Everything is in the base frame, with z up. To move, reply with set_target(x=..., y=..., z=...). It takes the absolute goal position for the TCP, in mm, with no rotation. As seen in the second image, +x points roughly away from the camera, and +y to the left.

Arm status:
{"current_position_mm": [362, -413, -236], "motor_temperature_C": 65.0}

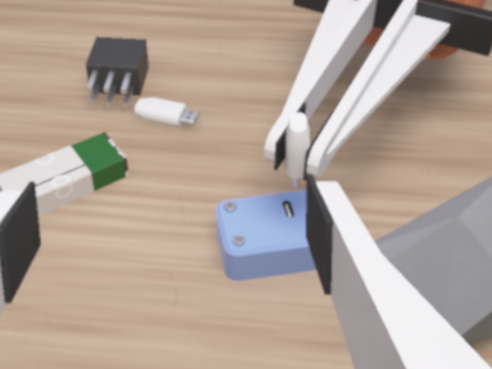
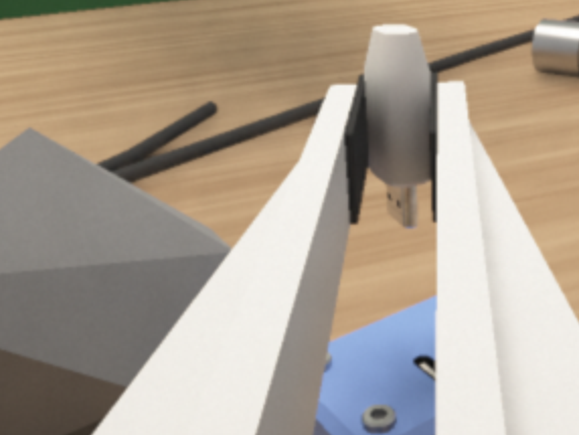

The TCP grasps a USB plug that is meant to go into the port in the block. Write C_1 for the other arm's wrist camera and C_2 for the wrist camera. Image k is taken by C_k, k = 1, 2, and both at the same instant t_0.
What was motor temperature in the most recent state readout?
65.0 C
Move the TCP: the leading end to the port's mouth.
set_target(x=356, y=-416, z=-259)
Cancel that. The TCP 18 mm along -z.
set_target(x=362, y=-413, z=-254)
